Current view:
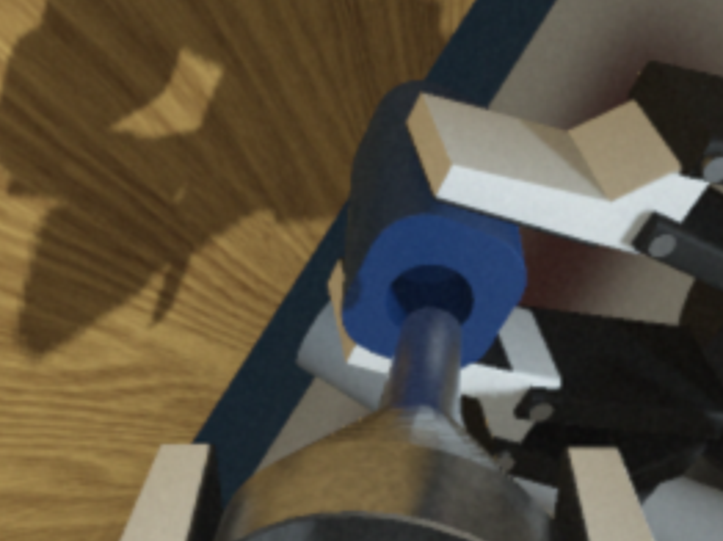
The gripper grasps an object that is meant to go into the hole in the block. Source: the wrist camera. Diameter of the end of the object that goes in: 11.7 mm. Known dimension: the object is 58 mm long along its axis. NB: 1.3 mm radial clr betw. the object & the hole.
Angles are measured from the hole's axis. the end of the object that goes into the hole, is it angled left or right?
right

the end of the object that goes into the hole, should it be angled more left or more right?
left

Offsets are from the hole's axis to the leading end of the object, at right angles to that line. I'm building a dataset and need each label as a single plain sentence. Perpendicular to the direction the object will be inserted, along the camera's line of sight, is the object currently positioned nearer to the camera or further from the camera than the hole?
It is positioned nearer to the camera.
